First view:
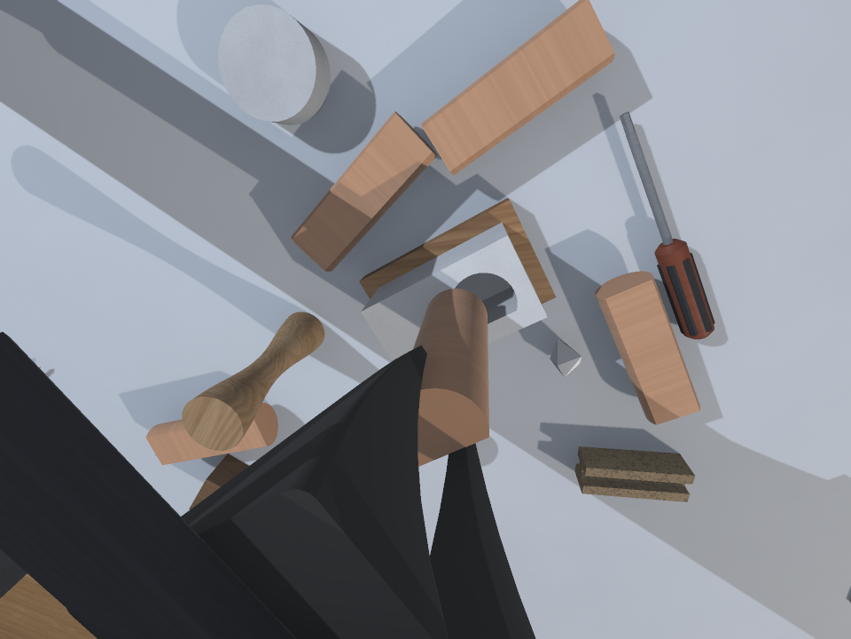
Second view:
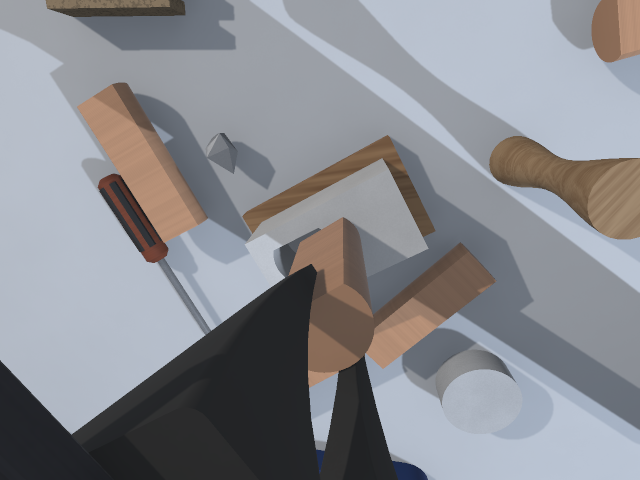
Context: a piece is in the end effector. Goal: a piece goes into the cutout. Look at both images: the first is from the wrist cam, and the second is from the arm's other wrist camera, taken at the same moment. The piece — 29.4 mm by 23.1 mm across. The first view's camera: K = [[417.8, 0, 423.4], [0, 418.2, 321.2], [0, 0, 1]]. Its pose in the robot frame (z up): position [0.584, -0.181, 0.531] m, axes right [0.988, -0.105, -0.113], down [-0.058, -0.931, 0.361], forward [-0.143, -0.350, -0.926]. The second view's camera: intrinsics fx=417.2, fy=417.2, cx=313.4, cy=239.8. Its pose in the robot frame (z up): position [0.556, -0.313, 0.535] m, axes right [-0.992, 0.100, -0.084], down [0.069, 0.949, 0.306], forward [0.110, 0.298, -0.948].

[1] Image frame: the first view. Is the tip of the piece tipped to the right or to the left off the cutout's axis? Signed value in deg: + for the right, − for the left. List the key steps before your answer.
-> Tip at (456, 317)
50 mm back along its center line: (447, 370)
If it were straight, that would be at (450, 366)
The difference has a component of 2.7 px to the left
At about 2.73 px/mm, that's 2.7 / 2.73 = 1.0 mm
Its rear end leans asin(1.0 / 50) = 1° that way, so its tip points to the right
=> 1
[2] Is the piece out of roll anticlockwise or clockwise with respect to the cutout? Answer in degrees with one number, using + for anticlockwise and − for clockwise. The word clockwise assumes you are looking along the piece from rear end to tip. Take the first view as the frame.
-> 3
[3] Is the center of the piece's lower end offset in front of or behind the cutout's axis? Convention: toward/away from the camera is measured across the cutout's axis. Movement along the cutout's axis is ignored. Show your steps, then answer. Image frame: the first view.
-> The first view: tip at (456, 317), cutout at (483, 305)
The second view: tip at (330, 244), cutout at (304, 255)
Let g be the gap along the axis, d the offset away from the first view's camera, and s the offset to the right in the first view
s ≈ -12.4 mm
In the first view it looks 5.2 mm out along the axis: 0.32 g + 0.94 d + 0.09 s = 5.2
In the second view it looks -8.8 mm out along the axis: 0.36 g - 0.9 d + 0.26 s = -8.8
Solving: g = 0.7 mm, d = 6.5 mm
=> behind
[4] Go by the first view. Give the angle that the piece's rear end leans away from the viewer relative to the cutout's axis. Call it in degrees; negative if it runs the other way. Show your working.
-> If it were straight, the piece would be seen about 21° from end-on
It's seen about 23° from end-on
Its rear end leans 23 - 21 = 2° away from the viewer, so its tip points toward the viewer
=> 2
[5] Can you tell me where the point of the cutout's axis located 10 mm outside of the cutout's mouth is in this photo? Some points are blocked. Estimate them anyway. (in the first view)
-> (483, 312)
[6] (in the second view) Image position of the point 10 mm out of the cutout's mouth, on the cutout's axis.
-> (302, 262)
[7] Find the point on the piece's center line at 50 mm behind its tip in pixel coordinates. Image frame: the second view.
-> (326, 282)
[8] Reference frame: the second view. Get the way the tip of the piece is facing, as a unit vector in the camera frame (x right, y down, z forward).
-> [0.06, -0.27, 0.96]
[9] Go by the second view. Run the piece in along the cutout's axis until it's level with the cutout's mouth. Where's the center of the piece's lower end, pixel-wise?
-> (330, 243)
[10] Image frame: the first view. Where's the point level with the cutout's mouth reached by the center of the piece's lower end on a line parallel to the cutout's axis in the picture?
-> (456, 317)
